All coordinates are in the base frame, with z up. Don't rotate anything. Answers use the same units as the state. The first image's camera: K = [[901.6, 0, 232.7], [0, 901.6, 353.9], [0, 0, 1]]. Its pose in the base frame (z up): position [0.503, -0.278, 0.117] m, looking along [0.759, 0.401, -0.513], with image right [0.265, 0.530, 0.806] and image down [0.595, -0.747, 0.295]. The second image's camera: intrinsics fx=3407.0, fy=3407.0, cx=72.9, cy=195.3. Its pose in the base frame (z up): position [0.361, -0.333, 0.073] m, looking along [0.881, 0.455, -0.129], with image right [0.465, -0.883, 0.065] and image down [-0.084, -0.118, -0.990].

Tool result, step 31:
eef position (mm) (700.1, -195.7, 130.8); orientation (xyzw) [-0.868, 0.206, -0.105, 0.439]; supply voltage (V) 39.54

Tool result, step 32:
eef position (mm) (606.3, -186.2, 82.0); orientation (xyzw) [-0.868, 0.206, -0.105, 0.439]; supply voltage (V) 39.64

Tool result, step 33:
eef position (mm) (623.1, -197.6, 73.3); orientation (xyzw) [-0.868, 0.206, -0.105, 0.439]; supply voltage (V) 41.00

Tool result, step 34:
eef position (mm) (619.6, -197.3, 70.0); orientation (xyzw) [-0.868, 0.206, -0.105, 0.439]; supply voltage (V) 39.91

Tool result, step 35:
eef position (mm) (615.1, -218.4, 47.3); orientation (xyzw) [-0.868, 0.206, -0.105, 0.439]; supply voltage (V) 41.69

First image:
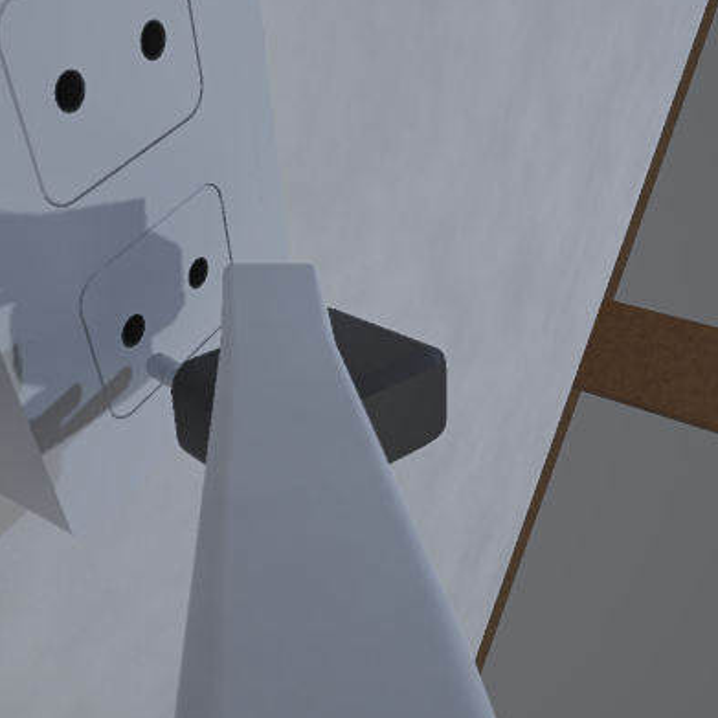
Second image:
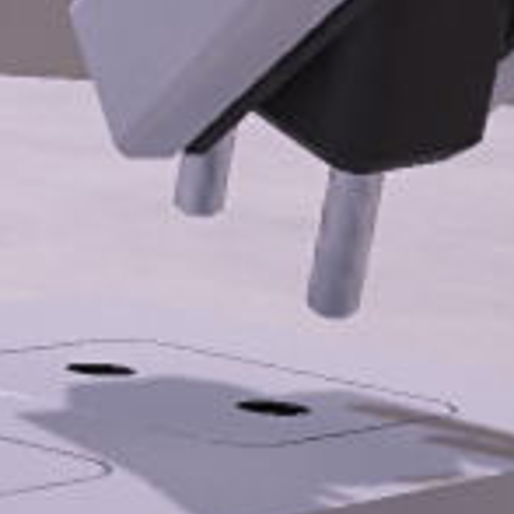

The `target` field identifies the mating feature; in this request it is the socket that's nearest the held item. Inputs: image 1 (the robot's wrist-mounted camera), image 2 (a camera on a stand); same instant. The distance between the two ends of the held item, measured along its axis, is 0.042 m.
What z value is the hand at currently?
47.3 mm

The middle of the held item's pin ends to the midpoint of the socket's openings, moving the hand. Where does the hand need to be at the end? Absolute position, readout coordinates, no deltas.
(614.3, -212.5, 35.5)
